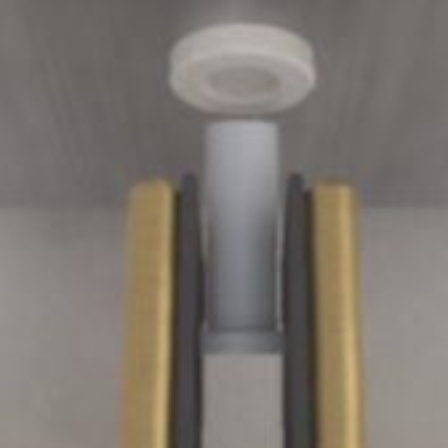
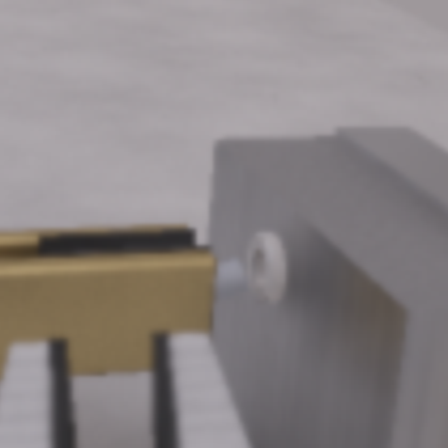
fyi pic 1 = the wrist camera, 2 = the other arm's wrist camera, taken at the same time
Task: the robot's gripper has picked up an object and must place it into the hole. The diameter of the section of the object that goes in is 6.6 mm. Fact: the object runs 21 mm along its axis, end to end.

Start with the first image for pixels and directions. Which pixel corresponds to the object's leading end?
(241, 126)
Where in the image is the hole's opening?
(242, 85)
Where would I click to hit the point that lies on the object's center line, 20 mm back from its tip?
(242, 340)
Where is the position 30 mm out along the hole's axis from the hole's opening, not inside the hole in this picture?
(242, 400)
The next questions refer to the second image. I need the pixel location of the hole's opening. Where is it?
(259, 268)
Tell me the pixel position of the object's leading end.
(240, 275)
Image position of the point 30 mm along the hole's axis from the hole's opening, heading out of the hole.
(110, 275)
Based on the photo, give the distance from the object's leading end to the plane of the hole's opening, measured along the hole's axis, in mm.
4 mm
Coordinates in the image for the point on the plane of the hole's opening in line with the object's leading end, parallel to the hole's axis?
(258, 274)
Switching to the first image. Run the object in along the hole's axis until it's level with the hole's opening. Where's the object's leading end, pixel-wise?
(241, 91)
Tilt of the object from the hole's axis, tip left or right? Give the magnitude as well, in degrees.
0 degrees
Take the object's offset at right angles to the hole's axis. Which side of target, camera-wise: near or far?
Far.
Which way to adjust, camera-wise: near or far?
Near.
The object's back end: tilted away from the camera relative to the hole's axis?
yes
